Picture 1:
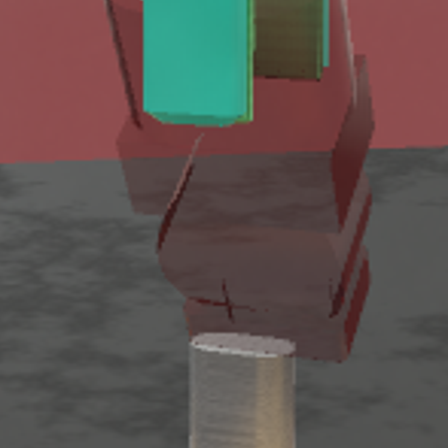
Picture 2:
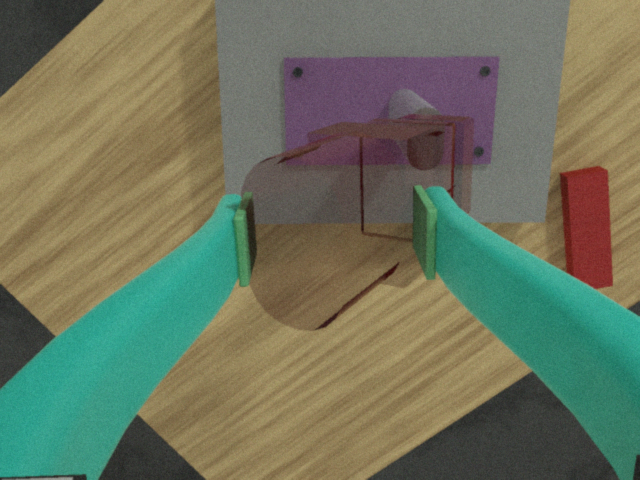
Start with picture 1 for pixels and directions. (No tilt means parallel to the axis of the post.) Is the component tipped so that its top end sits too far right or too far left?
left
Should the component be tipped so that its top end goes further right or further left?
right
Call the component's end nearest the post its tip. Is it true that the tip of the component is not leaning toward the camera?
Yes
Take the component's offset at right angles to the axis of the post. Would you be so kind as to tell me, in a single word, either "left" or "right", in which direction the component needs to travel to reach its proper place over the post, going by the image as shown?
left
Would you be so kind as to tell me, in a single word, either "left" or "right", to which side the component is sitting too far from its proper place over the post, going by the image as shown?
right
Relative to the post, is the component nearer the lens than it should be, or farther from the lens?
Farther
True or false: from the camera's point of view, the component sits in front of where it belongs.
False
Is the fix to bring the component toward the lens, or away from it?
Toward the lens, 1 mm.
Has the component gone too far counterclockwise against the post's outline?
Yes
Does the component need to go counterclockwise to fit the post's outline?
No
